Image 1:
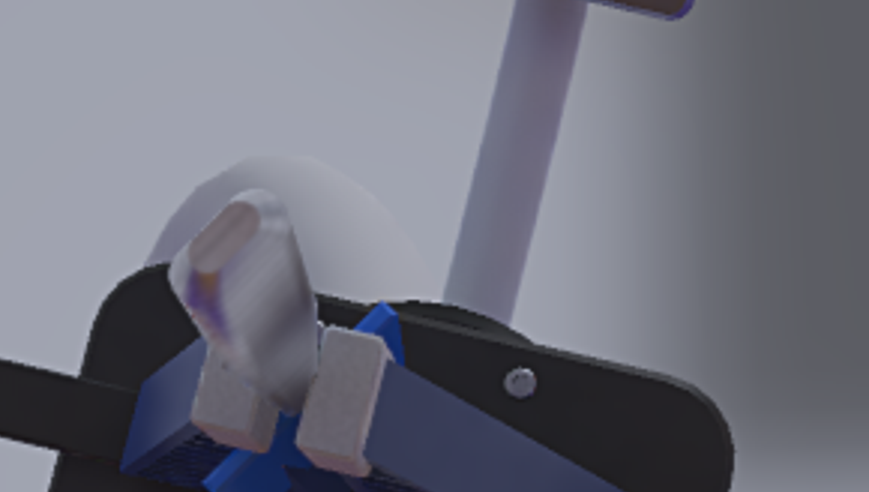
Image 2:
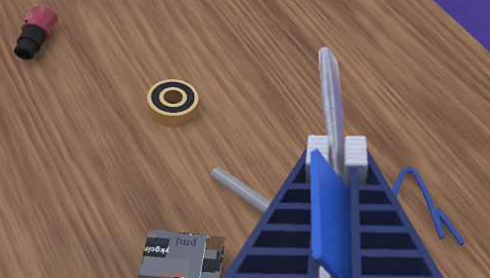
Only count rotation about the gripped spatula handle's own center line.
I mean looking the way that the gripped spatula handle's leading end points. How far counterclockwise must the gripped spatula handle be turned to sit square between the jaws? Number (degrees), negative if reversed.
-30
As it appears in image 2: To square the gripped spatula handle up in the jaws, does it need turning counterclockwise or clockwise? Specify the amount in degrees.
clockwise, 30°
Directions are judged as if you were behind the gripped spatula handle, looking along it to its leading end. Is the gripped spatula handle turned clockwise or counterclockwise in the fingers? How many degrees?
counterclockwise, 30°
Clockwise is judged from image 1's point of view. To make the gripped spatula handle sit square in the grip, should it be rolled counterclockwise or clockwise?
counterclockwise
